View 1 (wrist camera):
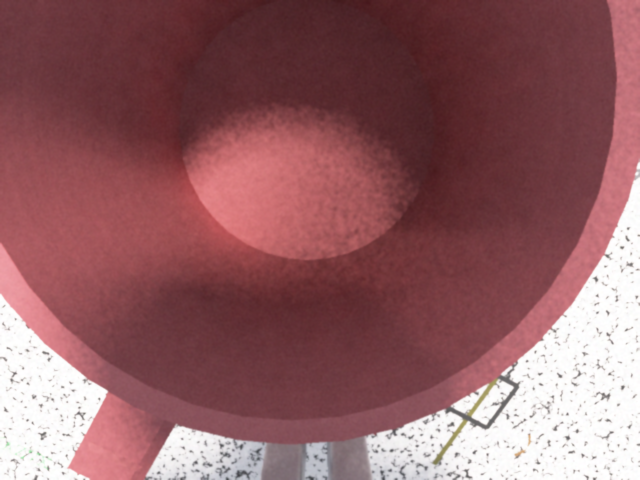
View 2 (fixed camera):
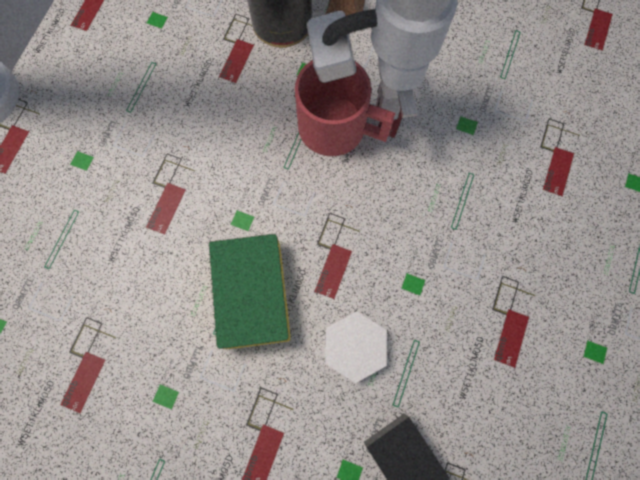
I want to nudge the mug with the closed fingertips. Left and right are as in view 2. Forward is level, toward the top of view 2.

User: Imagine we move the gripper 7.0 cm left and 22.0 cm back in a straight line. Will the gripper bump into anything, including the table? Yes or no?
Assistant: Yes
